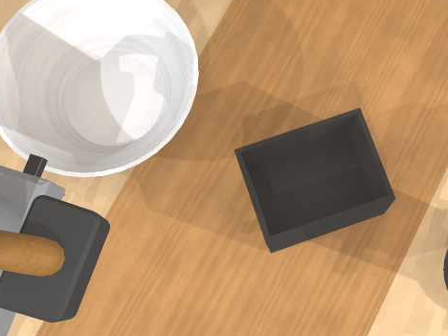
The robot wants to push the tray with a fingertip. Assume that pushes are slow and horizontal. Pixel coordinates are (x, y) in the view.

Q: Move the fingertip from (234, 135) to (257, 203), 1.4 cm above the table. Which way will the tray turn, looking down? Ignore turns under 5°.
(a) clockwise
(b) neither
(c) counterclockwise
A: c
